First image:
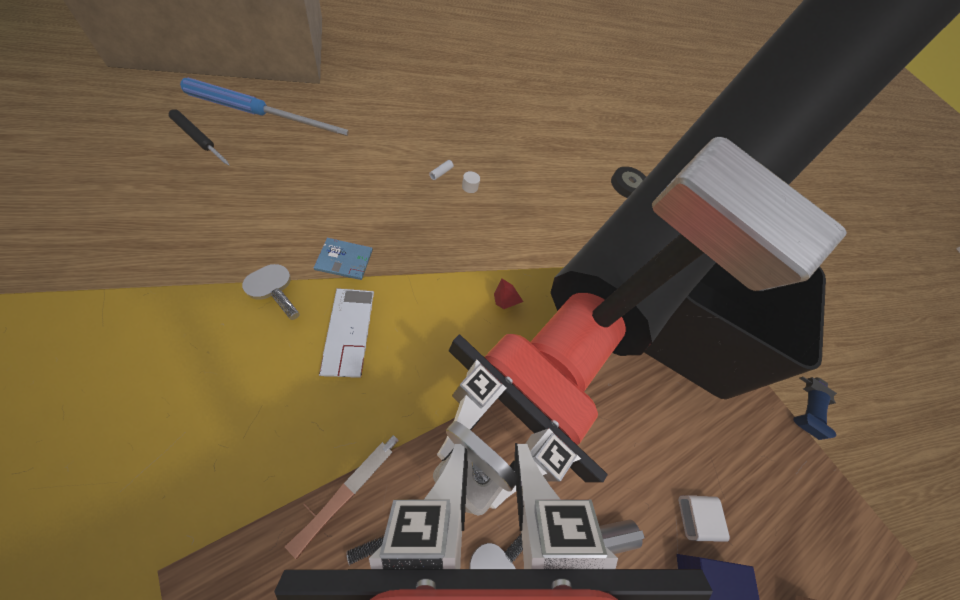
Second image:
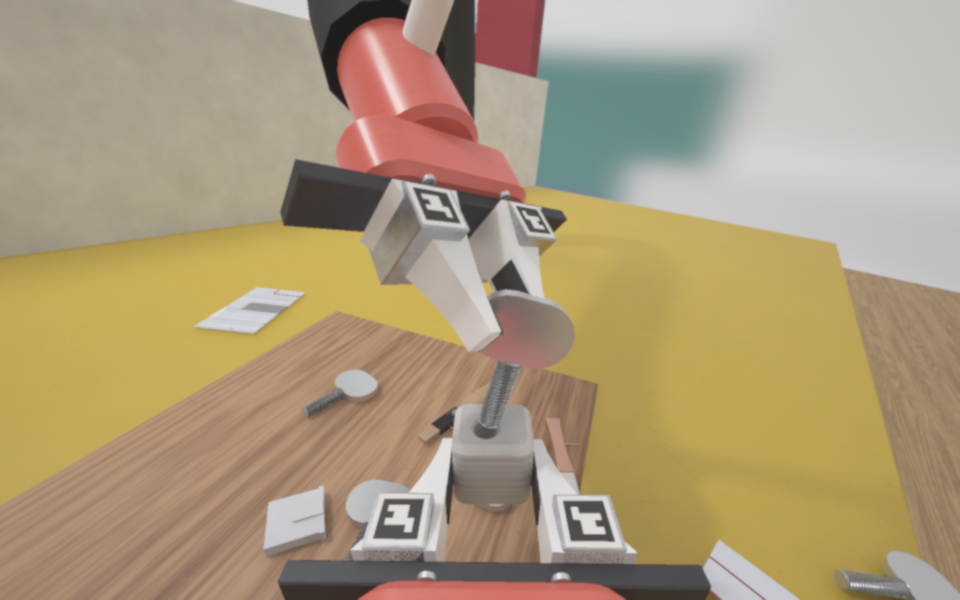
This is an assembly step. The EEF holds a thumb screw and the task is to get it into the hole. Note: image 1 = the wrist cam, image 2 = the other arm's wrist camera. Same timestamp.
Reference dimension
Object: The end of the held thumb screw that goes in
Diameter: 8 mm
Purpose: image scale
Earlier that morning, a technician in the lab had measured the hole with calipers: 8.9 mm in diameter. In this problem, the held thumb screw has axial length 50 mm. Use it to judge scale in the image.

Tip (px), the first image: [481, 474]
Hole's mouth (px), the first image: [483, 474]
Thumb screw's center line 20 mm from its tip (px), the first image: [481, 465]
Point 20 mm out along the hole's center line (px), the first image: [494, 472]
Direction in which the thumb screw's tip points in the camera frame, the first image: [0.00, 0.57, 0.82]
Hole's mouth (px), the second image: [486, 427]
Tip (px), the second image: [488, 421]
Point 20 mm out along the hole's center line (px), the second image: [486, 383]
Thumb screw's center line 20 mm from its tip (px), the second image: [505, 376]
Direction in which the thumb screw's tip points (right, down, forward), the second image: [-0.28, 0.89, 0.37]
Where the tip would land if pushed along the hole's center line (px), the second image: [488, 426]
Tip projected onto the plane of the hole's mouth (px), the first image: [480, 474]

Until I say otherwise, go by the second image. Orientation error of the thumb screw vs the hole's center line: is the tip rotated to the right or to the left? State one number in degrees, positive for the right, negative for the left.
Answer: -15.9

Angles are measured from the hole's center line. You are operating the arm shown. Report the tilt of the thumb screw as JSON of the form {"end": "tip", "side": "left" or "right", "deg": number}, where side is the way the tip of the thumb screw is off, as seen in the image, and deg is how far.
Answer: {"end": "tip", "side": "left", "deg": 15.9}

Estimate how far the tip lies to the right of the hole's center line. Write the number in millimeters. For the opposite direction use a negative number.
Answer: 0.9

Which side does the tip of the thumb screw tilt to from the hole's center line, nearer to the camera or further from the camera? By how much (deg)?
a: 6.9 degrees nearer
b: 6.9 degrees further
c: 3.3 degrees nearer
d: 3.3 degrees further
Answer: c

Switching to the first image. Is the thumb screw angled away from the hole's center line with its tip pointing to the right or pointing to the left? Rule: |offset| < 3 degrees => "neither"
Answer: Right
